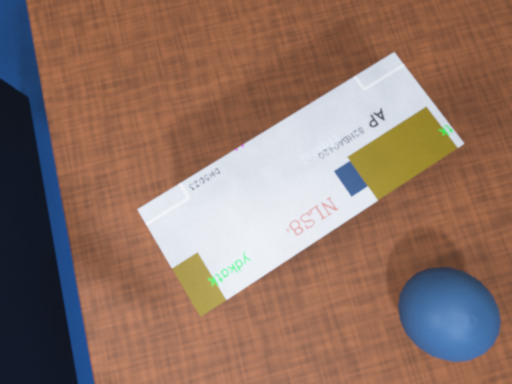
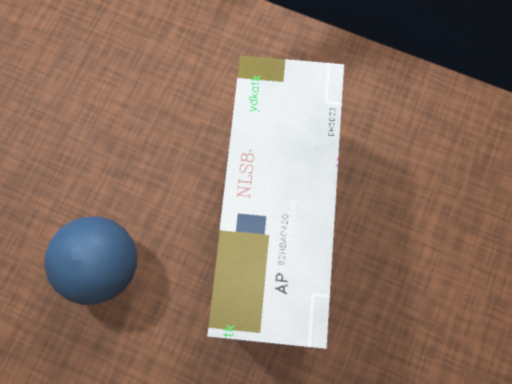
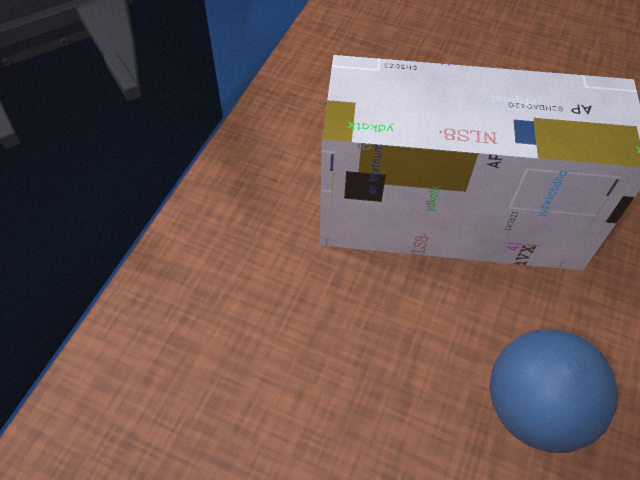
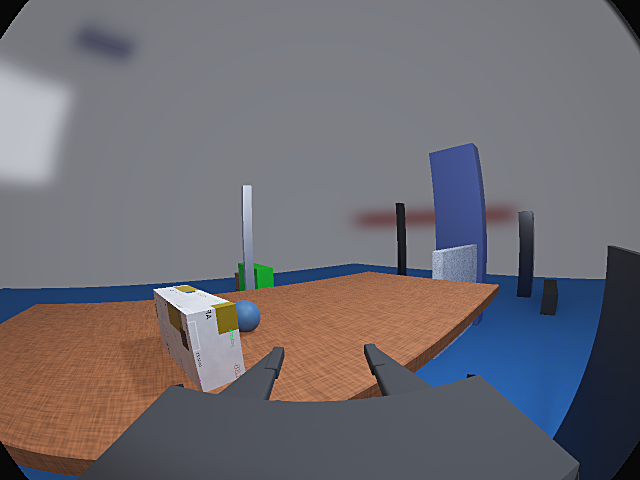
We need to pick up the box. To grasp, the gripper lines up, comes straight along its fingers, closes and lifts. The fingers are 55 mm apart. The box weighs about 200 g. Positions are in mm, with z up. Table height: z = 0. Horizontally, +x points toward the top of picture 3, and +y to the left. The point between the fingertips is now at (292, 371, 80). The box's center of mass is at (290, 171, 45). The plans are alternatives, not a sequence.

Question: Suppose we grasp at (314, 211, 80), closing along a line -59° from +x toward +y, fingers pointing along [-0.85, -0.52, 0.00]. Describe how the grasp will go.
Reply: A finger hits the box on the way in.

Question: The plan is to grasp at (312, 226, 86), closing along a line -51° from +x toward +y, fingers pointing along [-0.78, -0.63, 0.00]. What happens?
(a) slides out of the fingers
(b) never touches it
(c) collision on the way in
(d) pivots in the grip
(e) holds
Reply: a

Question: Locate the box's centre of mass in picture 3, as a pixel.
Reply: (465, 168)

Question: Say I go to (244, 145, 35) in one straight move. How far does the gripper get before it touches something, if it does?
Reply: About 99 mm
